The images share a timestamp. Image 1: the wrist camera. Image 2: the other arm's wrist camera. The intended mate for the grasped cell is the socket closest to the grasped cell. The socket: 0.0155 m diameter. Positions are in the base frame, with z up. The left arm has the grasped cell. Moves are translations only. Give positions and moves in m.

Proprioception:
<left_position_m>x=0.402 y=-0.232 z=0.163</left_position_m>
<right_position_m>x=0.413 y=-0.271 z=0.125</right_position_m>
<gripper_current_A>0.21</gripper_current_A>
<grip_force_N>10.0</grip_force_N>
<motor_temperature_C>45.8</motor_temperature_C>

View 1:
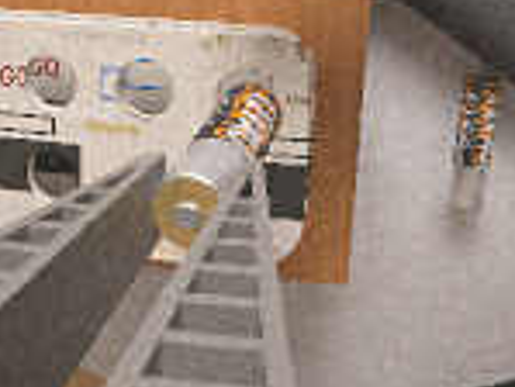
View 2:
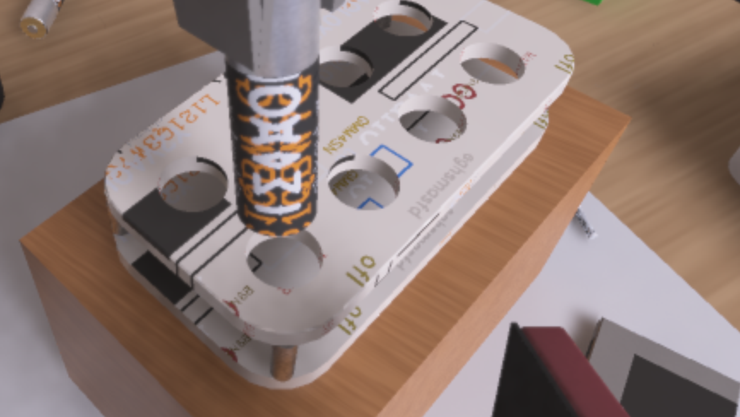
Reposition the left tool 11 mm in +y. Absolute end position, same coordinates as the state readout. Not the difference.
x=0.402 y=-0.221 z=0.163
